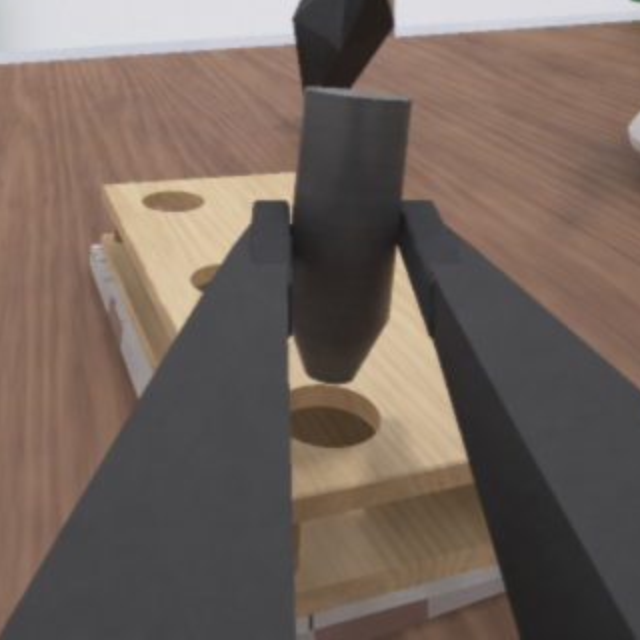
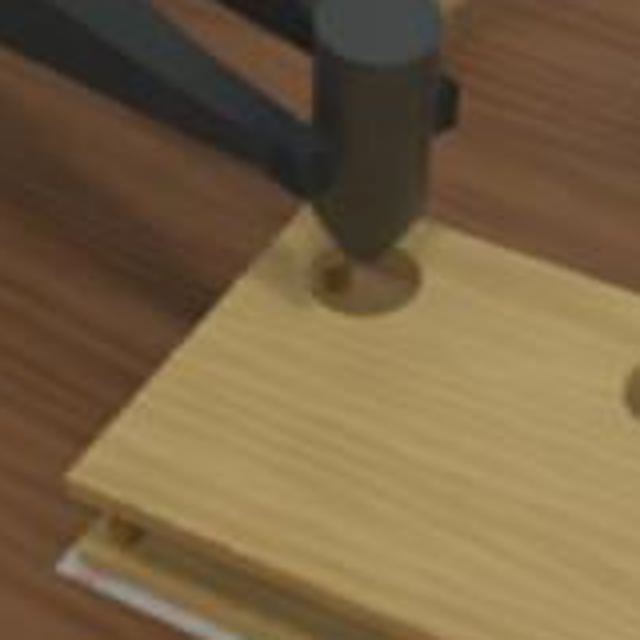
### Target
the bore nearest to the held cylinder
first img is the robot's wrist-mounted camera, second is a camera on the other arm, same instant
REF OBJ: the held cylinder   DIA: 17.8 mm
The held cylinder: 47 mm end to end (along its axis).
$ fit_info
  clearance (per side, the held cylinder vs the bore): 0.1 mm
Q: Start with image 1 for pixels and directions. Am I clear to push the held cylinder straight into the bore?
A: Not yet. Tilt the held cylinder's tail end 2.2° left and 8.1° closer to the camera, pivoting on its tip. Then push it straight in.
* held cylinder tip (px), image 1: (329, 373)
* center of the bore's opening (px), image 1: (326, 414)
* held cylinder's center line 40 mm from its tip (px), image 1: (353, 133)
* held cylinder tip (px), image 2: (364, 243)
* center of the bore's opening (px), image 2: (364, 278)
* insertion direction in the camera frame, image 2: [0.03, 0.72, 0.70]
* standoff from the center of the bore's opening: 7 mm
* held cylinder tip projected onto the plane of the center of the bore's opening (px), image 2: (364, 278)
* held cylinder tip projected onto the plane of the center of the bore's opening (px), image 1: (326, 414)
